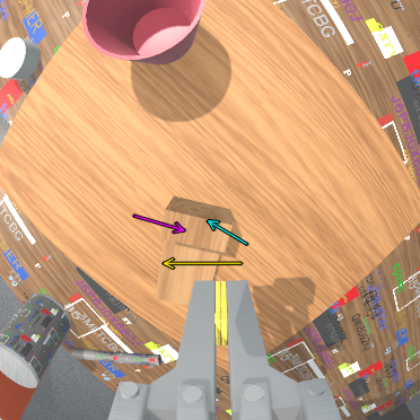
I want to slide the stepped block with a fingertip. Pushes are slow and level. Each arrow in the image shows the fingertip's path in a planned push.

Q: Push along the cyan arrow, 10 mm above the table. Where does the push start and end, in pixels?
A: From [246, 244] to [208, 221]

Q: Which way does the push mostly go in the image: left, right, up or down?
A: left

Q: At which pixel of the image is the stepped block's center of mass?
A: [192, 245]

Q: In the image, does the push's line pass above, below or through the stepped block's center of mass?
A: Above it

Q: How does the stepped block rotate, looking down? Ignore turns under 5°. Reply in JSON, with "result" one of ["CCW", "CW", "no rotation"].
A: {"result": "CCW"}
